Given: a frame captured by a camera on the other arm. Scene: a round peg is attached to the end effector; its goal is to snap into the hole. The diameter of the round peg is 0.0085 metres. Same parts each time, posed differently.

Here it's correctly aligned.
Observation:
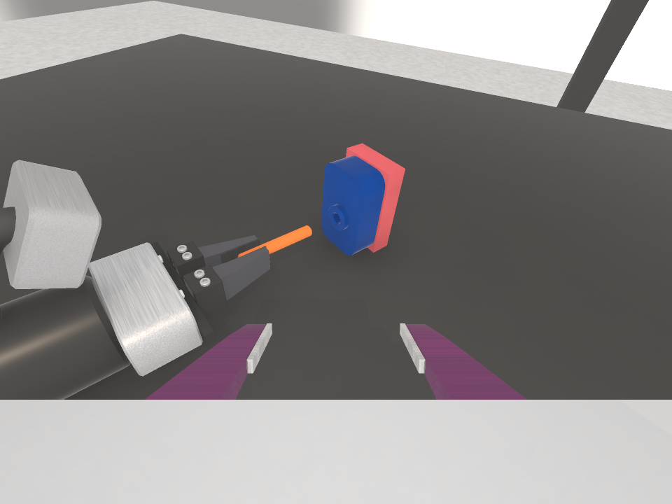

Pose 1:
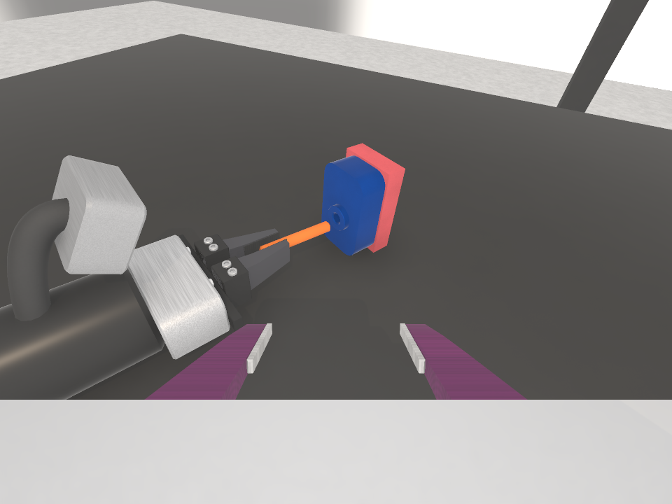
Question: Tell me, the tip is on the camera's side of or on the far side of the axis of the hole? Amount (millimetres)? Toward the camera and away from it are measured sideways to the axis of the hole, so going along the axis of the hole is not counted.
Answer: 1 mm to the far side

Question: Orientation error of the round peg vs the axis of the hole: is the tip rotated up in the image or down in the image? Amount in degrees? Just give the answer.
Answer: 2 degrees down
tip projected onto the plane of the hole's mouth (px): (336, 222)
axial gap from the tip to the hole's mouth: 9 mm

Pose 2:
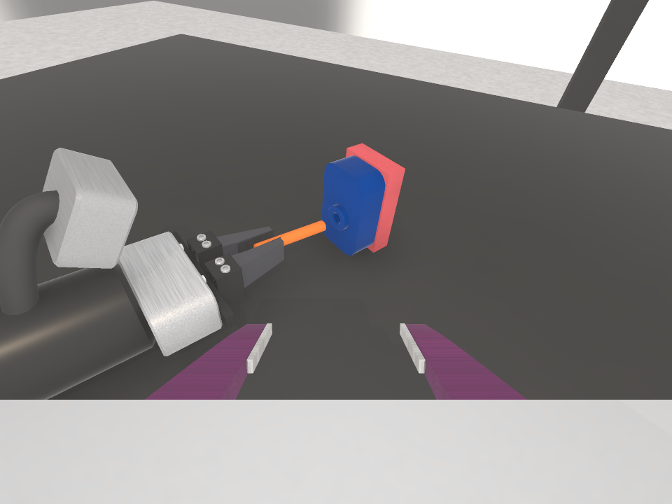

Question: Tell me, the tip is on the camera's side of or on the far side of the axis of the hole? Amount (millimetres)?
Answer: 1 mm to the far side

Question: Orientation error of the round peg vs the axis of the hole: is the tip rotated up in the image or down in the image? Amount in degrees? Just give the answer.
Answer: 3 degrees down
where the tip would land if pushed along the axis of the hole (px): (335, 219)
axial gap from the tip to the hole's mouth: 12 mm

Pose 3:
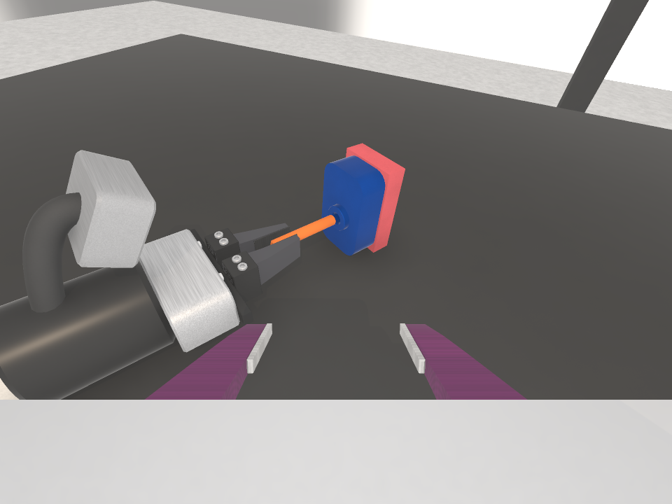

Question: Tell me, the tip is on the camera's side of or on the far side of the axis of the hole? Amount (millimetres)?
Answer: 2 mm to the far side
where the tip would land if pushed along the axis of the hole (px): (334, 218)
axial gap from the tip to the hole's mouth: 2 mm

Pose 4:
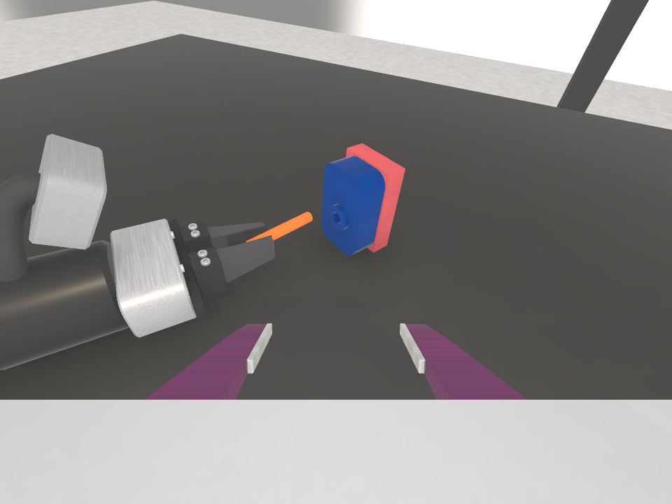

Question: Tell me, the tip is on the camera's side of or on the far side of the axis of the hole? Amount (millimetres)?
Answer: 10 mm to the far side

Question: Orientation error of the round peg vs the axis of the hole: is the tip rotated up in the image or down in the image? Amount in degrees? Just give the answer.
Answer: 3 degrees up
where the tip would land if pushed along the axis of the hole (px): (325, 209)
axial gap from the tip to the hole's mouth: 15 mm

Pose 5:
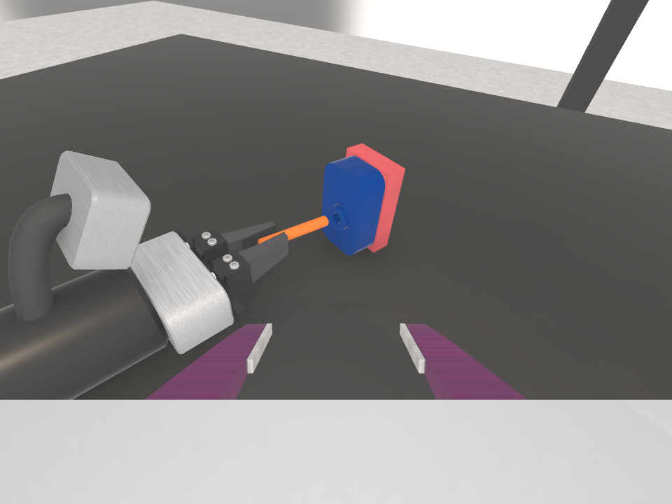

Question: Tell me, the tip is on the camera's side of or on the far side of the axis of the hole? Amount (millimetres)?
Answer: 3 mm to the far side

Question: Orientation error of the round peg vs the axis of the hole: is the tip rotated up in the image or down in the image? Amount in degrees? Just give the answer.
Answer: 3 degrees down
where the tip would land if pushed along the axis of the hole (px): (333, 217)
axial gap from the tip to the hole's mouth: 7 mm
